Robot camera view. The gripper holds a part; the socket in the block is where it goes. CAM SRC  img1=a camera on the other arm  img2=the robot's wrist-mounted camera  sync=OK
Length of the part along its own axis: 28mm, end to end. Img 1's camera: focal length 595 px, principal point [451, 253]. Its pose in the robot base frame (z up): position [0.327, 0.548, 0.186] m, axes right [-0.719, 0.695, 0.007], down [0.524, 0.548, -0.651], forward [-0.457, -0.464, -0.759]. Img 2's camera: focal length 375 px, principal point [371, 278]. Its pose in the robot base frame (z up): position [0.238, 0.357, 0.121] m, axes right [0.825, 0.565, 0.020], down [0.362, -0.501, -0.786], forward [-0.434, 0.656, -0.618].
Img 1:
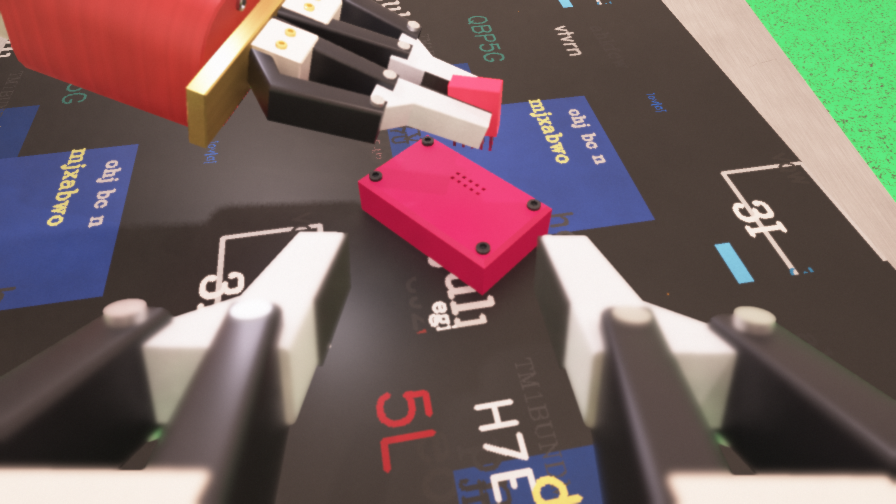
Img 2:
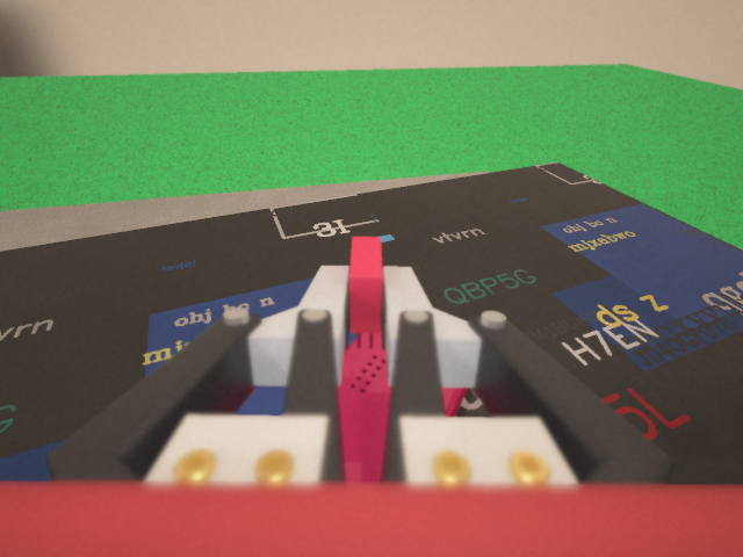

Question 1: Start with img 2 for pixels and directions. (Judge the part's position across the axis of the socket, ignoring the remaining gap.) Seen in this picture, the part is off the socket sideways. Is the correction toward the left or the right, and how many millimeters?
Toward the right, 1.4 mm

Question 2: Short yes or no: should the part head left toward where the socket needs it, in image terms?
No

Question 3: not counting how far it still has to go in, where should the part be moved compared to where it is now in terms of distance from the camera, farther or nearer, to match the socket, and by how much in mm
nearer, 1.2 mm

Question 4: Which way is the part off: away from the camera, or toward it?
away

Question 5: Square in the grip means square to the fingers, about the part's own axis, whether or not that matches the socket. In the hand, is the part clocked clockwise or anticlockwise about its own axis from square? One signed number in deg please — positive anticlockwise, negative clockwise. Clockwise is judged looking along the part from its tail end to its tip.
0.0

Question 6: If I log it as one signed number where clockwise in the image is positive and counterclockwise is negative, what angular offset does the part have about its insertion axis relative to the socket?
-31.0°

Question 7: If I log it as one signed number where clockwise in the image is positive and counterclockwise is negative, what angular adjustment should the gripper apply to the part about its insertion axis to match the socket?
31.0°

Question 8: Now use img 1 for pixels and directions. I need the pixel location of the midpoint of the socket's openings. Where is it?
[467, 183]

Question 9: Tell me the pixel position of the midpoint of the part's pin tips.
[473, 144]

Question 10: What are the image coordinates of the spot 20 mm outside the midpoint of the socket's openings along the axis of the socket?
[469, 144]

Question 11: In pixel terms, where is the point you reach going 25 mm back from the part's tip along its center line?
[475, 89]

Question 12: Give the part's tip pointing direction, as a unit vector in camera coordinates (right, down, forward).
[-0.01, 0.65, 0.76]

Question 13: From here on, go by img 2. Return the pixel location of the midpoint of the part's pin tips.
[365, 330]

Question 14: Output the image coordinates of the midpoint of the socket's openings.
[369, 372]

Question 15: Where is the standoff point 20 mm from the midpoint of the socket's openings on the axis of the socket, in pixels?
[370, 331]

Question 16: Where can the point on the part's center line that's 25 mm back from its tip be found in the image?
[366, 264]

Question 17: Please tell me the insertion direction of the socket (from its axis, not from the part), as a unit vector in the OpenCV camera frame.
[-0.02, 0.79, 0.62]

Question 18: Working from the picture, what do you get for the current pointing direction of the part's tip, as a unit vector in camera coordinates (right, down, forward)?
[-0.02, 0.79, 0.62]

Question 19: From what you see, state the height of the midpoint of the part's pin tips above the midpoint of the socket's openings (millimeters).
19.1 mm

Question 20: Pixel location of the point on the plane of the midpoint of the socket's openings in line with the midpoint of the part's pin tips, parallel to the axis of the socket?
[364, 369]

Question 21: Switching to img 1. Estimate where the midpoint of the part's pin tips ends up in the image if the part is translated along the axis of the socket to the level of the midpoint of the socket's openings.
[471, 181]

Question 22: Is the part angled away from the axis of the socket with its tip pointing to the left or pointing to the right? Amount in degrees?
0.0°
